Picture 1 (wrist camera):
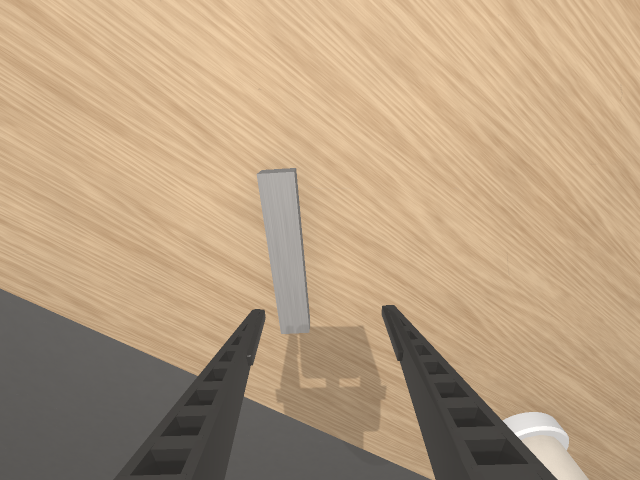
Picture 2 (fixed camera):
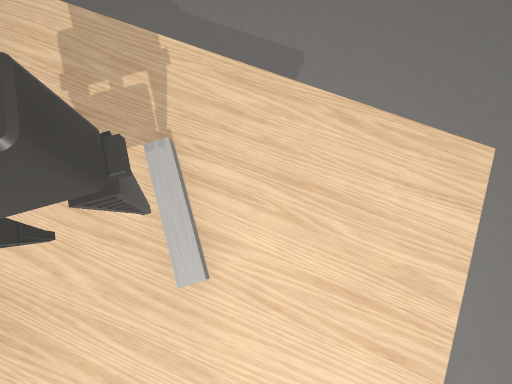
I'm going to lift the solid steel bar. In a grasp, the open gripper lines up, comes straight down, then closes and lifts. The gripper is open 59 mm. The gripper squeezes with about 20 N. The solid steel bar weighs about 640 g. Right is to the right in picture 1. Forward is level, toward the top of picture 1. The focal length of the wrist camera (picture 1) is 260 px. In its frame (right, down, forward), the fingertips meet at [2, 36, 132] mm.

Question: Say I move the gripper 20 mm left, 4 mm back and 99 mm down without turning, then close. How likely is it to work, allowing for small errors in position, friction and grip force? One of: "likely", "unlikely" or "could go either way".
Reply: likely

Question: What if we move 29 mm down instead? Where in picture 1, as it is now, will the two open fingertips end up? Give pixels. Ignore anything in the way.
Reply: [274, 281] and [370, 278]

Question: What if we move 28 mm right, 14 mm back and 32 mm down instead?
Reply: [320, 298] and [412, 295]

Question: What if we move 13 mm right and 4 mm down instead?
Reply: [292, 308] and [405, 304]

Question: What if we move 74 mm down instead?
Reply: [283, 250] and [359, 247]
